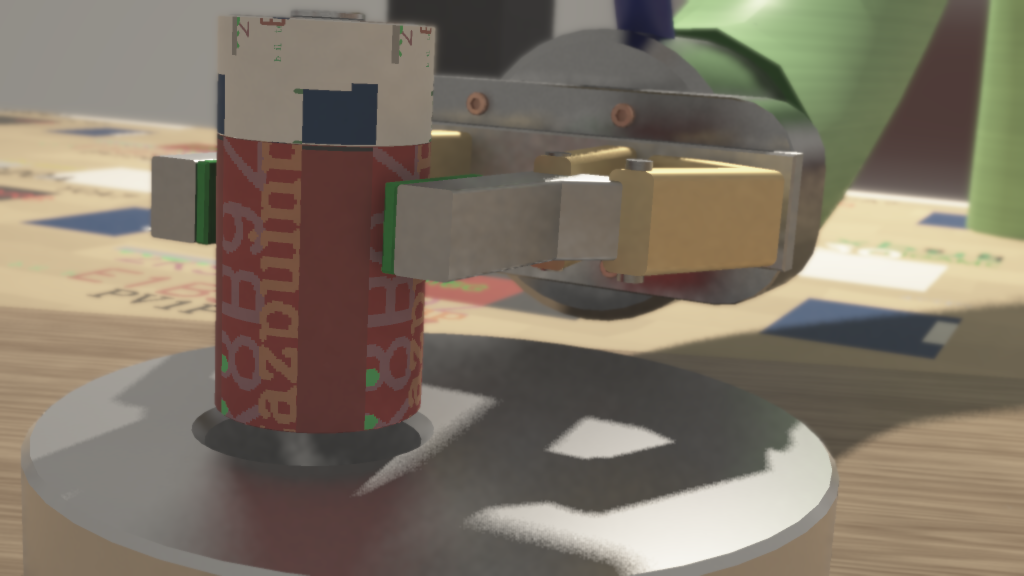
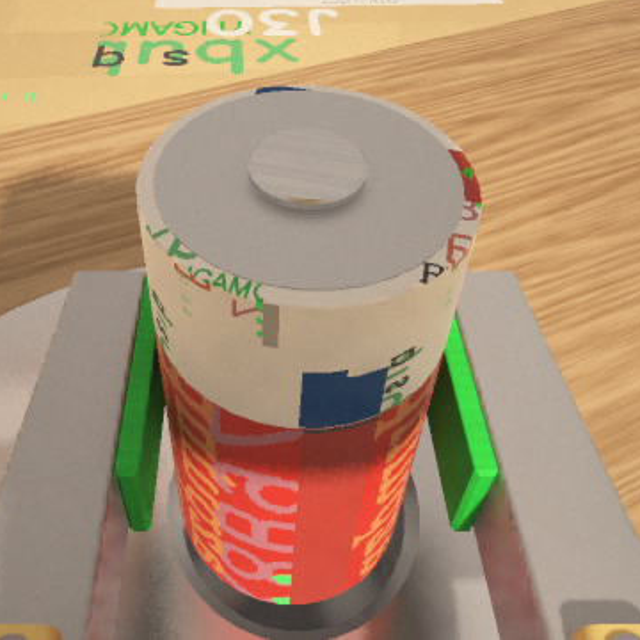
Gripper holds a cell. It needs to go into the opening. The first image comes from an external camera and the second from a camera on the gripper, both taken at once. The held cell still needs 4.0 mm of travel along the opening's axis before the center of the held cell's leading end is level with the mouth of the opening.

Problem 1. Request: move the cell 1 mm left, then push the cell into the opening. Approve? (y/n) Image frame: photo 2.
No. That move goes the wrong way. Move the cell 1 mm right. Then guide it straight in.
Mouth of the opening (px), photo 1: [314, 425]
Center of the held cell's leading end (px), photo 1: [318, 403]
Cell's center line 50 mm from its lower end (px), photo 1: [326, 92]
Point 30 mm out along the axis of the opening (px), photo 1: [318, 244]
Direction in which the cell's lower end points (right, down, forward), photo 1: [-0.05, 0.98, 0.19]
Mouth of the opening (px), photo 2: [292, 496]
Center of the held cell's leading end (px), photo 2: [288, 483]
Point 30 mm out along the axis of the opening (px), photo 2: [300, 383]
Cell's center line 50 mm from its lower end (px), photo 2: [302, 252]
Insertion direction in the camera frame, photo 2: [0.00, 0.79, 0.62]
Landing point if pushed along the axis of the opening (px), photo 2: [287, 496]
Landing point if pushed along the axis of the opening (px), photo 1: [318, 426]
